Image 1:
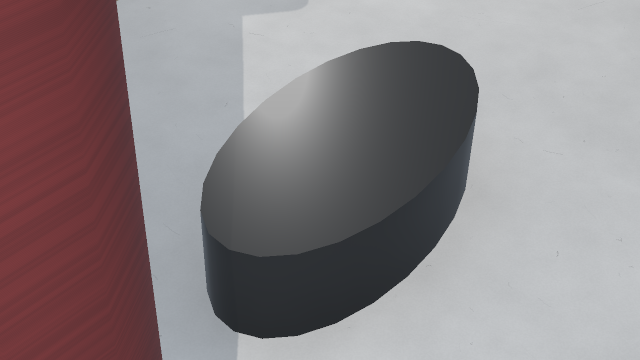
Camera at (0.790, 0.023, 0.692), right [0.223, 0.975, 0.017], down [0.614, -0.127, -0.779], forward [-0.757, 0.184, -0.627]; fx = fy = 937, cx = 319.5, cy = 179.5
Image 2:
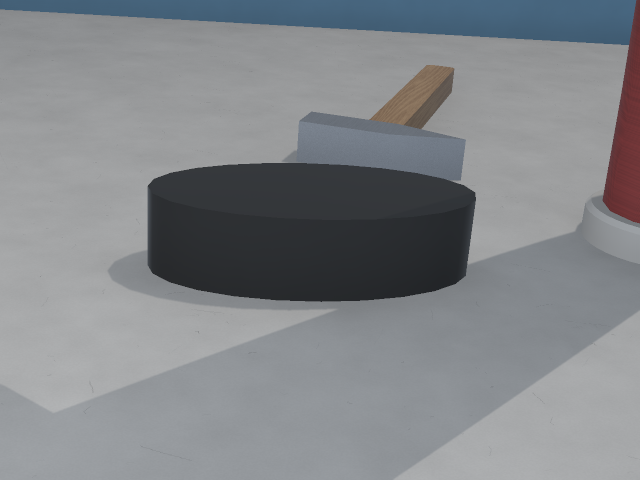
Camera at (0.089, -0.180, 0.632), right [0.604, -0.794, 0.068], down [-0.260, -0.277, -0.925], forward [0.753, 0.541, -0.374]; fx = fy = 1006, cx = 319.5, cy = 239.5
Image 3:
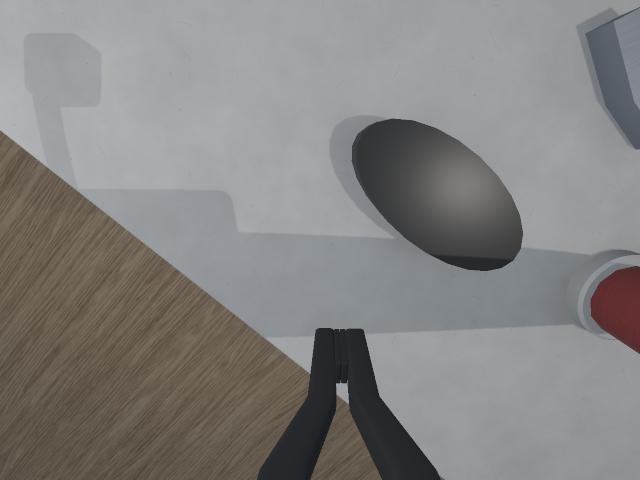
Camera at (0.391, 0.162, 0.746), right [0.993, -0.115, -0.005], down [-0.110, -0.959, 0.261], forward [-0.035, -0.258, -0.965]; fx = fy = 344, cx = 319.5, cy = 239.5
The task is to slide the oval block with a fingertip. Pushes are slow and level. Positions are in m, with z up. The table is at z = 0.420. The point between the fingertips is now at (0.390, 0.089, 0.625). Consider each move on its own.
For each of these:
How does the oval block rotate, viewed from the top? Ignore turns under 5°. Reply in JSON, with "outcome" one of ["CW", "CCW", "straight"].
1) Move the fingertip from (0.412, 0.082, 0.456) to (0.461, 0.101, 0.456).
{"outcome": "straight"}
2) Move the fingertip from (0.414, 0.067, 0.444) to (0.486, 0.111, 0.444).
{"outcome": "straight"}
